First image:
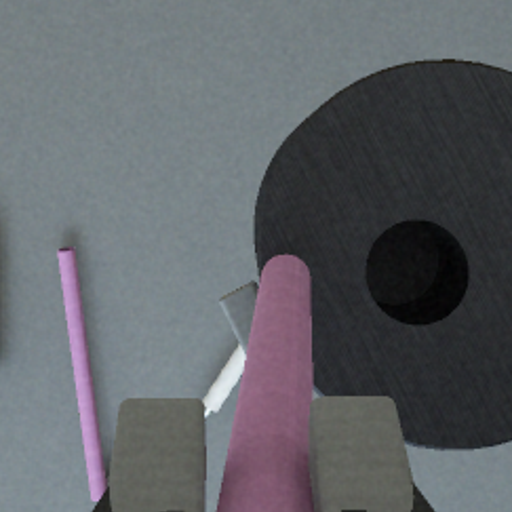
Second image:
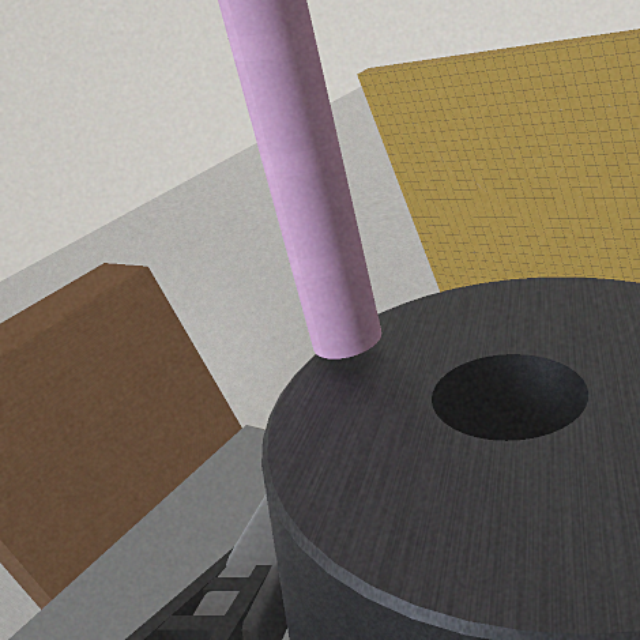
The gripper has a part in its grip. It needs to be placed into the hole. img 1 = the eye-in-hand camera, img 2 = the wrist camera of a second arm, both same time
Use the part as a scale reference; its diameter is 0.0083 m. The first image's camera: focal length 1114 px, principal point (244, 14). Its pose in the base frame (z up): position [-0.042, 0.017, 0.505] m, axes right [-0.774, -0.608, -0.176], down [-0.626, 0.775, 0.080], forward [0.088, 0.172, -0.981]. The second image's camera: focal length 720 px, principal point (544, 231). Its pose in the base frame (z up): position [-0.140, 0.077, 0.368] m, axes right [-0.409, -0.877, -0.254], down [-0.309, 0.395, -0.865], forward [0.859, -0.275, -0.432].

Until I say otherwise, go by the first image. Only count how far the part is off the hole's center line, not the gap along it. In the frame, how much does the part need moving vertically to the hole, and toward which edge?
1.0 mm, toward the top edge
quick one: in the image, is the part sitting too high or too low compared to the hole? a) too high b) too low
b
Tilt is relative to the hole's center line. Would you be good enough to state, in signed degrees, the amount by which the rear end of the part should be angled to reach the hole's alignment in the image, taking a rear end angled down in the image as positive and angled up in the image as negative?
-7°
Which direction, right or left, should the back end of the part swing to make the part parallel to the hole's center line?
right
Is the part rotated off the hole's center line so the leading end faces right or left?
right
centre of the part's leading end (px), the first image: (285, 279)
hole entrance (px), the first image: (417, 272)
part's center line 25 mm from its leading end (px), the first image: (282, 315)
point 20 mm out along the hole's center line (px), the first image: (437, 284)
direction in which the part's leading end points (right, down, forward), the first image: [0.05, 0.03, 1.00]
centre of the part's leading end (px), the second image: (347, 339)
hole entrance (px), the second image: (510, 393)
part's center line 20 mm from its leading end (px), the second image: (310, 188)
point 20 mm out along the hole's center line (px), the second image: (507, 224)
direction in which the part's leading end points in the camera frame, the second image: [0.10, 0.91, 0.41]
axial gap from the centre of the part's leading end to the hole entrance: 1.8 mm
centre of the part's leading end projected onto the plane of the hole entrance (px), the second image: (349, 352)
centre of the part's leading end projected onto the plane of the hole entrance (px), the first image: (285, 278)
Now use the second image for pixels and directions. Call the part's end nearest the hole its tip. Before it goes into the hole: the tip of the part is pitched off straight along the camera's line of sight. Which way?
Away from the lens
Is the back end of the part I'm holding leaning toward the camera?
Yes.
